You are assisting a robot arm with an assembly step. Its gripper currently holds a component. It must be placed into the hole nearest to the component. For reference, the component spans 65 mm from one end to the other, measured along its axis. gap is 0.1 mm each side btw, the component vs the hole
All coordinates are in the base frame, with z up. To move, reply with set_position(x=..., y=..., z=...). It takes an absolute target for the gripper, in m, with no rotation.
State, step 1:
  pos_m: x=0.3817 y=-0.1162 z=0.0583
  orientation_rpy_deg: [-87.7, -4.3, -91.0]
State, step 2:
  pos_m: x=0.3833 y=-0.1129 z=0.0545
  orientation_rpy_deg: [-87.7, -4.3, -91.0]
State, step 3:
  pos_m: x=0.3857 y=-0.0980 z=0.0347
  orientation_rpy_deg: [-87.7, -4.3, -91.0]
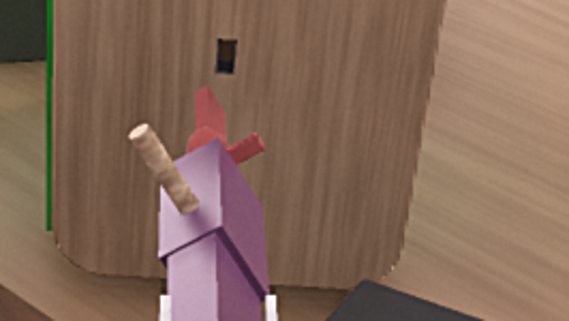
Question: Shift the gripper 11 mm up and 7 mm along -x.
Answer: set_position(x=0.3787, y=-0.0980, z=0.0457)

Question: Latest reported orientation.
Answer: [-87.7, -4.3, -91.0]
